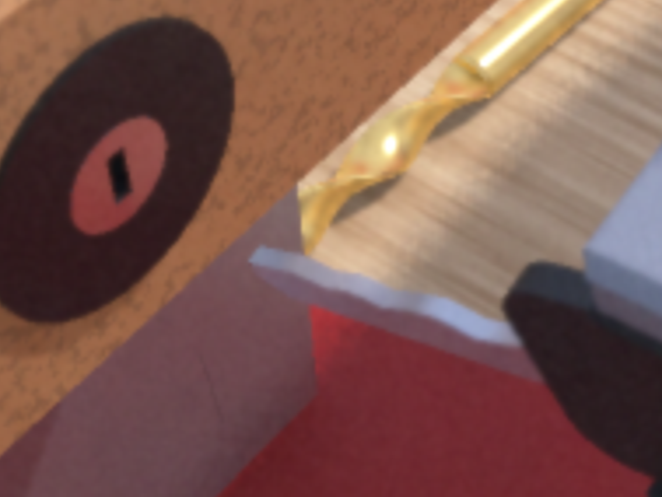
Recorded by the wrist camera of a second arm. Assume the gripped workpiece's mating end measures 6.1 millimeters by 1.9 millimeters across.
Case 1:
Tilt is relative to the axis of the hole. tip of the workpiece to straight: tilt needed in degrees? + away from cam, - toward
-18.0°
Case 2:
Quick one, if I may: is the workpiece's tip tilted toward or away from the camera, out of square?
Away
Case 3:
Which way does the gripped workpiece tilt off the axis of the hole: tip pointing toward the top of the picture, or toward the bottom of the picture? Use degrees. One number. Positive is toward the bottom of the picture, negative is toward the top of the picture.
10.1
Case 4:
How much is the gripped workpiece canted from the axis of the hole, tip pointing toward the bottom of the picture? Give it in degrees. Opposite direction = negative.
10.1
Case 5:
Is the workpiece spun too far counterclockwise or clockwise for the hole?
Counterclockwise
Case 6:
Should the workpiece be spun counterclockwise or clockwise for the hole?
Clockwise
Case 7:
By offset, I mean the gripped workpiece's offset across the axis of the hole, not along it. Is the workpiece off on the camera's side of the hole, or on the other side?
the camera's side
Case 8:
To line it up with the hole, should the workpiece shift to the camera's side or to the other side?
the other side
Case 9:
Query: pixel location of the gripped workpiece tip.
(258, 260)
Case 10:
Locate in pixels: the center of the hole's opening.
(119, 176)
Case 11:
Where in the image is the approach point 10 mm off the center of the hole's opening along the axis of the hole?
(199, 227)
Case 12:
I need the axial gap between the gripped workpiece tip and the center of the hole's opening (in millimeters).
17.6 mm
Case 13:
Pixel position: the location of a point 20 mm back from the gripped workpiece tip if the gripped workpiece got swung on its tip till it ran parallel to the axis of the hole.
(439, 376)
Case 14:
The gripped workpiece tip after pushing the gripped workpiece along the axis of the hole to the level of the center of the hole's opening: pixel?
(113, 168)
